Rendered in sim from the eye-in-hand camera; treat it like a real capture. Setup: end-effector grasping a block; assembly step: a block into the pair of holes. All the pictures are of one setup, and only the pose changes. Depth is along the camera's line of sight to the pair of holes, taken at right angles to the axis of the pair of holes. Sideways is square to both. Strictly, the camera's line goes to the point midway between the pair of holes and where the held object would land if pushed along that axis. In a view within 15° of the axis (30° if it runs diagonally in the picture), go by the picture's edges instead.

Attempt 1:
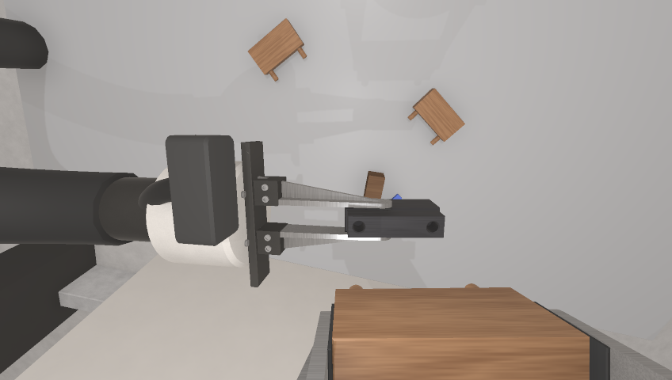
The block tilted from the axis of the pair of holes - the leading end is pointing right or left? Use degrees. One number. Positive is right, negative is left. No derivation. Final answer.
-5
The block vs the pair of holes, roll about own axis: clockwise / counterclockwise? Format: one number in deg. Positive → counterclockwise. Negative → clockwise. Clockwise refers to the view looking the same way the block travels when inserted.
1
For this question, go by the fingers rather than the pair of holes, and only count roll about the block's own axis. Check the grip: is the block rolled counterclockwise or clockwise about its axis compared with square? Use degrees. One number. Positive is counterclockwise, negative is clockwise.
0
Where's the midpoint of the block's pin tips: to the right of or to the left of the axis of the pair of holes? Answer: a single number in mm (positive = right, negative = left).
-6.1
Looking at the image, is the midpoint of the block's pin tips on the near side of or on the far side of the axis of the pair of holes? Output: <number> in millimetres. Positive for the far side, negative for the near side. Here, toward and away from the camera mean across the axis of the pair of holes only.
2.0
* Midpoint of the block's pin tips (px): (413, 291)
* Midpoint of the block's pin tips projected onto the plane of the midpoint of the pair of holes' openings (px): (388, 234)

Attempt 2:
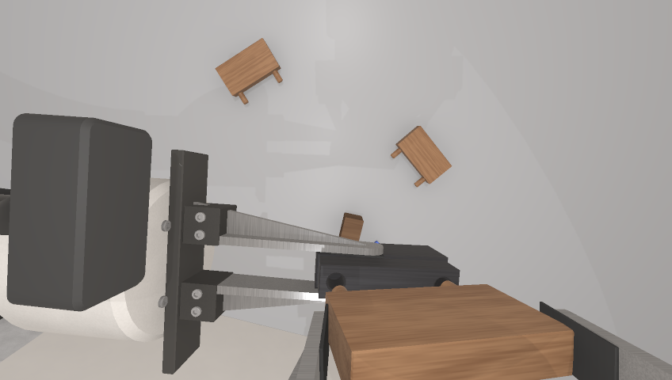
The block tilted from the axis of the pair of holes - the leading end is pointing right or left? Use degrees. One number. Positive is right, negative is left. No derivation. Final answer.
-8
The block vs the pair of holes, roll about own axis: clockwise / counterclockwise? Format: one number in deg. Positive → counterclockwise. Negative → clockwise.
1
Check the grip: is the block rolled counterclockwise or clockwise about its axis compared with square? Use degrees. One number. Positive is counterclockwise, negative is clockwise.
-3
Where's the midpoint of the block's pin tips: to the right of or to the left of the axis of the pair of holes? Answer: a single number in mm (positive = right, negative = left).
0.2
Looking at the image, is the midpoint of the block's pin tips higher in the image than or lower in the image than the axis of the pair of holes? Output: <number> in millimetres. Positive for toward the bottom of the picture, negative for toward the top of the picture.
0.0
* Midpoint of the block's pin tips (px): (394, 289)
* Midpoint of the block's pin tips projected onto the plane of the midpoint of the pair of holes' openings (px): (390, 284)

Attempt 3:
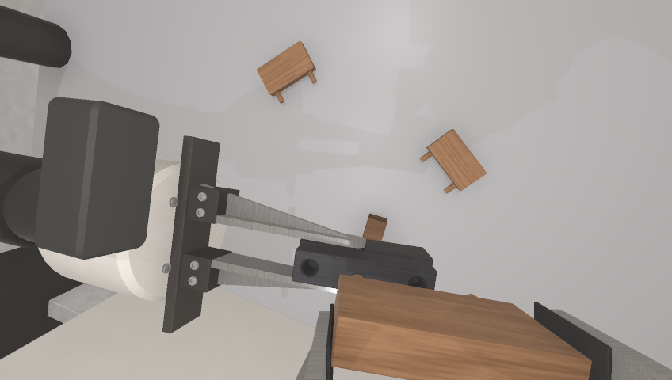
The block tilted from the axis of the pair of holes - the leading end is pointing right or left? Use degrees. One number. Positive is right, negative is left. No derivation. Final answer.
-5
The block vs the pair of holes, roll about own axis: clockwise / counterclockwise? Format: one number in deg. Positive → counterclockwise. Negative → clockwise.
-2
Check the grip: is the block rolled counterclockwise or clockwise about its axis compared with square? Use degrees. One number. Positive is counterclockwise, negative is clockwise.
-10
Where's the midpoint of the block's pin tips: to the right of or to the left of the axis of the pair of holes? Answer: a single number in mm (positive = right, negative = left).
19.1
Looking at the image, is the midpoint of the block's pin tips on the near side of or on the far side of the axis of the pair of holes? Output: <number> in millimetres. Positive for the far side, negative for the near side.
7.3
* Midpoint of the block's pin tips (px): (413, 291)
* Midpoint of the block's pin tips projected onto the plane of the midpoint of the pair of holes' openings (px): (411, 287)

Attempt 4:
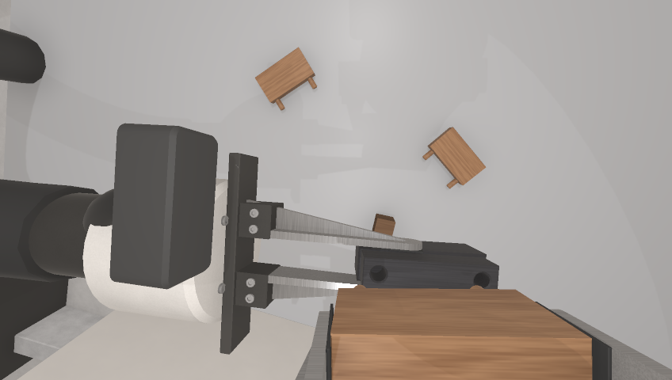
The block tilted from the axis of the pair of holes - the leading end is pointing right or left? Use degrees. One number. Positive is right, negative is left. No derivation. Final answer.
3
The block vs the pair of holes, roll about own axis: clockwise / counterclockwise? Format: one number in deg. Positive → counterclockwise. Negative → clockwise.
4
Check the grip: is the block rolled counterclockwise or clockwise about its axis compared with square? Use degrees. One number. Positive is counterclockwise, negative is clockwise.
0
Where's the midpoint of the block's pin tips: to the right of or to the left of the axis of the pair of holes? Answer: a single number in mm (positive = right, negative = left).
-8.9
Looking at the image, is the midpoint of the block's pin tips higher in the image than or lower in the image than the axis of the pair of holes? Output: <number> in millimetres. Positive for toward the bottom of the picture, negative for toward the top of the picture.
1.8
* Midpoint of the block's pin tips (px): (417, 292)
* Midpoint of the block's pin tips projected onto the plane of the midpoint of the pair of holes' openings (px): (409, 281)

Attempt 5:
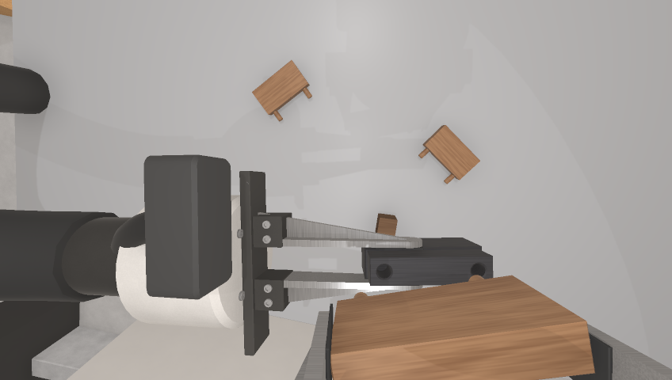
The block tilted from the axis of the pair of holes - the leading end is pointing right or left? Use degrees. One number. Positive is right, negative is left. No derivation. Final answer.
3
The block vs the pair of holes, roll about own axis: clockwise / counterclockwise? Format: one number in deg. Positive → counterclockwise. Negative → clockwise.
9
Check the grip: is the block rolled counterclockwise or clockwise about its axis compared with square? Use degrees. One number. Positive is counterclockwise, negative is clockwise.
9
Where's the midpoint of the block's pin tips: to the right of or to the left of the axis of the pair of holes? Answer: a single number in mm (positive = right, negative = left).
-13.1
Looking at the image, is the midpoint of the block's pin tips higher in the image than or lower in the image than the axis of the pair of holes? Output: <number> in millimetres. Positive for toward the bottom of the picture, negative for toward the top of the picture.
0.0
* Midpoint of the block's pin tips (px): (417, 290)
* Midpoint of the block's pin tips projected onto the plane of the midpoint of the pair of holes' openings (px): (404, 271)

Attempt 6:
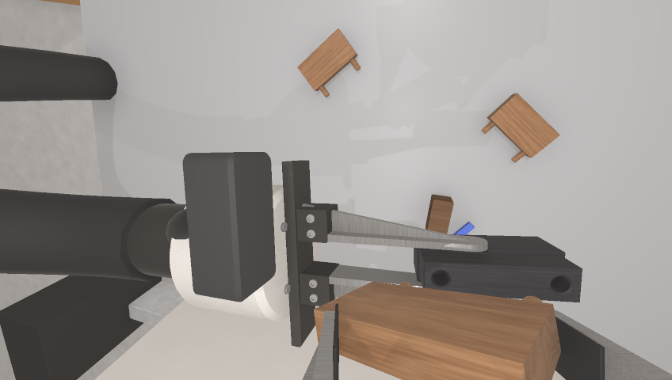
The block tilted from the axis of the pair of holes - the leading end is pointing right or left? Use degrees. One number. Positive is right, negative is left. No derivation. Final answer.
34
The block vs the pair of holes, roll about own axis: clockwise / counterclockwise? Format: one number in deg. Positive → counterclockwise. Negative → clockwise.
11
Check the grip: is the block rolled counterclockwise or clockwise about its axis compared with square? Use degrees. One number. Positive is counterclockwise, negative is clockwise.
10
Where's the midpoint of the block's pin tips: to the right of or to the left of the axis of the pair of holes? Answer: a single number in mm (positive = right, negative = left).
-17.6
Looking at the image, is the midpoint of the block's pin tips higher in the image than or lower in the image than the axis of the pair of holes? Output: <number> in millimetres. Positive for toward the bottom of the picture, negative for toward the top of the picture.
-0.1
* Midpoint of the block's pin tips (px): (461, 295)
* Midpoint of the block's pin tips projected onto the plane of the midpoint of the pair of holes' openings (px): (453, 278)
